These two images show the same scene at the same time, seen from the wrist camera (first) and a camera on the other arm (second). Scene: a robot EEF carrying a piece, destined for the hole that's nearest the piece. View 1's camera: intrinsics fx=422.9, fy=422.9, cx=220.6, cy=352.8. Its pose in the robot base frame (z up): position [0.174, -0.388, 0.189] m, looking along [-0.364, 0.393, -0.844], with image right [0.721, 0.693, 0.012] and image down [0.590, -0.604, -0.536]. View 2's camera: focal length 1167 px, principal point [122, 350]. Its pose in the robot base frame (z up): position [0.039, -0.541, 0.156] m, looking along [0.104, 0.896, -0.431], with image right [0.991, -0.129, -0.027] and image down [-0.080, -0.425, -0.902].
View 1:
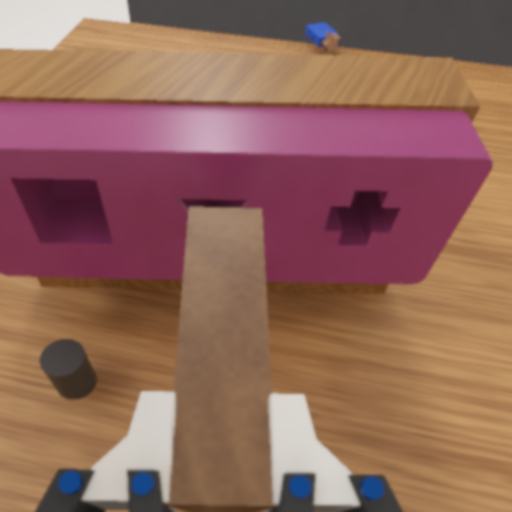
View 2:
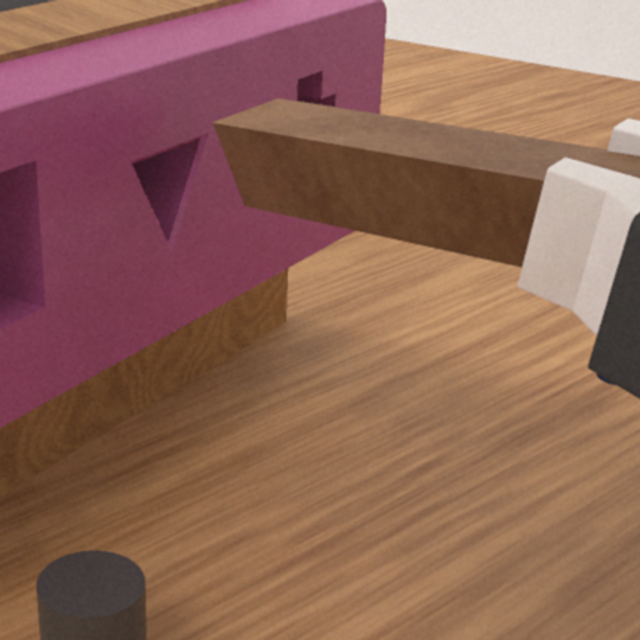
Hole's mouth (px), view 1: [213, 216]
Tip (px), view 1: [225, 224]
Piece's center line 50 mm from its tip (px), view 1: [223, 343]
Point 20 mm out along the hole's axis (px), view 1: [212, 253]
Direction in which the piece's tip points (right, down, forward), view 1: [0.02, -0.84, 0.54]
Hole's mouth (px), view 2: [171, 182]
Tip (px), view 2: [245, 142]
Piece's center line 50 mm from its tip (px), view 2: [466, 183]
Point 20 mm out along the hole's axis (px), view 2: [245, 199]
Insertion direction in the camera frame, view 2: [-0.77, -0.26, 0.58]
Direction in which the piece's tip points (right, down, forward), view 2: [-0.77, -0.26, 0.58]
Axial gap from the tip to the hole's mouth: 17 mm
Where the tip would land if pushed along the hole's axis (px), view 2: [182, 131]
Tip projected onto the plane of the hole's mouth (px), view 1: [225, 193]
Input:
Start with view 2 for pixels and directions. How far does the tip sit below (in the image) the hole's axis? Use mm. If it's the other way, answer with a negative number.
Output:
-12
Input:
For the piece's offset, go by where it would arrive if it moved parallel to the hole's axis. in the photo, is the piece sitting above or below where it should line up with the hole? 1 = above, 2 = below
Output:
1
